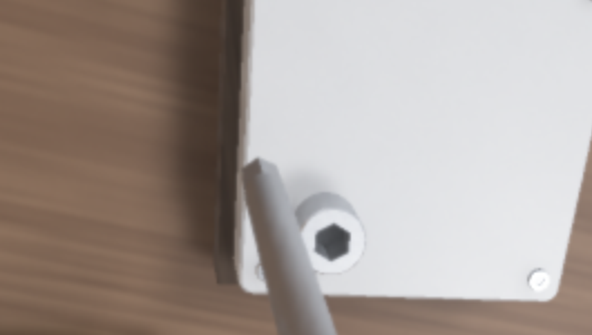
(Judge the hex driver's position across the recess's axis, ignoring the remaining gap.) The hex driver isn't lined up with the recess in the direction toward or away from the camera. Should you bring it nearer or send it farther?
Farther

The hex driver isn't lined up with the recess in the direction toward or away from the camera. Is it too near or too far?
Too near

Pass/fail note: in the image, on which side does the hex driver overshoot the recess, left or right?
Left

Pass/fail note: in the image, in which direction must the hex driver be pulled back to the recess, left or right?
Right

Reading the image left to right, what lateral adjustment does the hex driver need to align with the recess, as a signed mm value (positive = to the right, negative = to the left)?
+7.8 mm

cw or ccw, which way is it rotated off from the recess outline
ccw

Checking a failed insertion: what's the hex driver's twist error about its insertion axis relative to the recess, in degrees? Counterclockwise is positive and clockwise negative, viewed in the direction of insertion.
9°

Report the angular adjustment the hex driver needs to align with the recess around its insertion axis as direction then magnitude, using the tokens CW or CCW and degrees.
CW 9
